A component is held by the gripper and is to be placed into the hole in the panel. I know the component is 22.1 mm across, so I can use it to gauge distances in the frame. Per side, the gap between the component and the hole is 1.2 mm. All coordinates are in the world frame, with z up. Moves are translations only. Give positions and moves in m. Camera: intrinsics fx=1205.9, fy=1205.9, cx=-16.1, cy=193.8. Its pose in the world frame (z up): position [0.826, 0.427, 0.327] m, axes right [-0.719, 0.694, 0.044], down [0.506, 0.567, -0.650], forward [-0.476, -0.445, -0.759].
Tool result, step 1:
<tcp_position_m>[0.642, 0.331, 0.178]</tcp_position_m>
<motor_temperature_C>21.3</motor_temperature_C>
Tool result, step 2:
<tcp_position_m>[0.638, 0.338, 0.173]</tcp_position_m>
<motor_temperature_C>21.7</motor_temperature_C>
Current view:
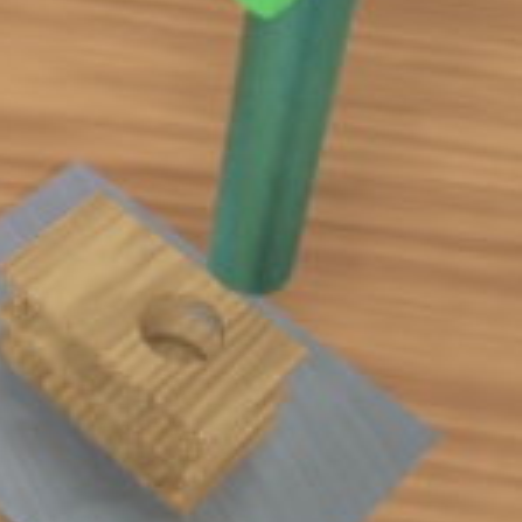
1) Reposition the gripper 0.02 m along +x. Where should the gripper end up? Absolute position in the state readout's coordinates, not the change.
[0.658, 0.338, 0.173]
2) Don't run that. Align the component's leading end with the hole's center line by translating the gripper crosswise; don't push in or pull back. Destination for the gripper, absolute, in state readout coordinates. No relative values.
[0.642, 0.327, 0.173]
